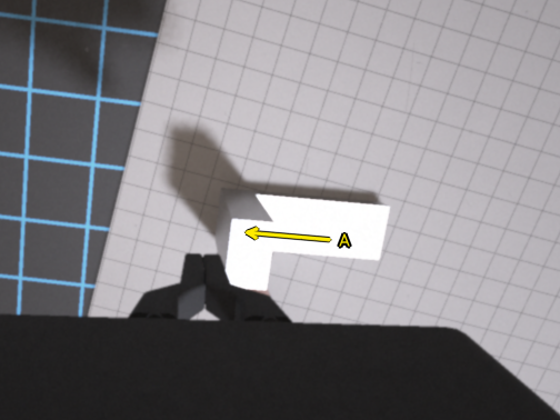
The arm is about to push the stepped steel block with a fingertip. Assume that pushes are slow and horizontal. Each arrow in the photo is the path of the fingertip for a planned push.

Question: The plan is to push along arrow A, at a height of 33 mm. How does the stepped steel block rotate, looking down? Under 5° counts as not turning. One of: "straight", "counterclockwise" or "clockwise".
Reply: straight

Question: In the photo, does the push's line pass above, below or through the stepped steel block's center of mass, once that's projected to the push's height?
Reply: Through it

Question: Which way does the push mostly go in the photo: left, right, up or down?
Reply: left

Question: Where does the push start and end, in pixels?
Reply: From (329, 239) to (247, 232)
